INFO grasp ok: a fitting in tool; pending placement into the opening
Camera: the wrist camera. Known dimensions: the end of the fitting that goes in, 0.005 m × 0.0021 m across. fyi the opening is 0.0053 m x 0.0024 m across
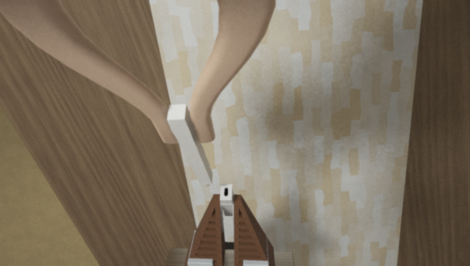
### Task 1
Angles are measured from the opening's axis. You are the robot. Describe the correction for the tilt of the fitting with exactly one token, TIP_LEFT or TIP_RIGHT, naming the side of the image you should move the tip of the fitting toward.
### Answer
TIP_LEFT
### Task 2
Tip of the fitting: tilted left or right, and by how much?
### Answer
Right by 2°
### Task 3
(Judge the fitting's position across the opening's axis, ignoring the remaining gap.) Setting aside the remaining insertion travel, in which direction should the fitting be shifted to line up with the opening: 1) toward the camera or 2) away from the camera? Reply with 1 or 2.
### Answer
1
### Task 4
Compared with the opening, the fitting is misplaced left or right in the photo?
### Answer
Left
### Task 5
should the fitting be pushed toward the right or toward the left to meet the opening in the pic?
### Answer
toward the right
